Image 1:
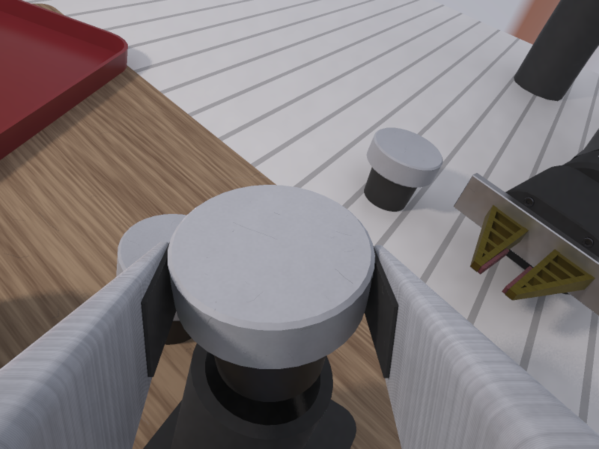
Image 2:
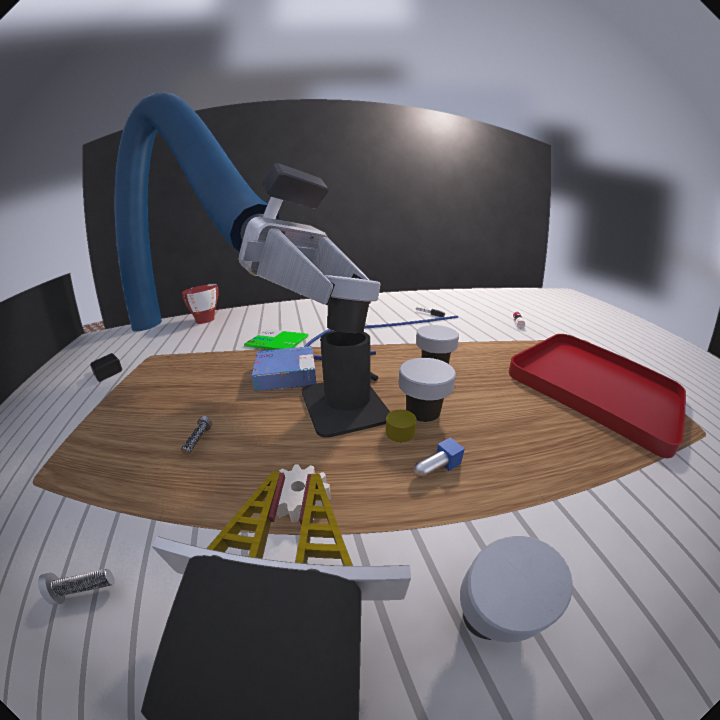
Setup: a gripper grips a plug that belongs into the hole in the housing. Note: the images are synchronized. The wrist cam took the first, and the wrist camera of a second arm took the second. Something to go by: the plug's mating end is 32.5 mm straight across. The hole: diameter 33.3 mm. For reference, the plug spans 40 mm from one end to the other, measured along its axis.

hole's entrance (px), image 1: [264, 368]
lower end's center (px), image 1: [270, 351]
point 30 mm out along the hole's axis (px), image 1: [291, 300]
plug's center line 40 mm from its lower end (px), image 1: [272, 244]
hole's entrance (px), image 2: [345, 337]
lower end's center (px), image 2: [345, 328]
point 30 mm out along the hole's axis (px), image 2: [344, 302]
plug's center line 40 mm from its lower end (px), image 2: [351, 278]
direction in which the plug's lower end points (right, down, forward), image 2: [-0.13, 0.95, 0.28]
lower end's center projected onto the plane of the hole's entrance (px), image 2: [345, 338]
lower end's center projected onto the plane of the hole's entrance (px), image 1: [263, 367]
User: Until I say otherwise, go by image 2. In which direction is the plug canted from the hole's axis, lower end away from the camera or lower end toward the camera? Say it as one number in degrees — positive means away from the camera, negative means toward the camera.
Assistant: -9
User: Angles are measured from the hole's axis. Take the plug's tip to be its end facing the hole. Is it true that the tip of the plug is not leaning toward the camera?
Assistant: No
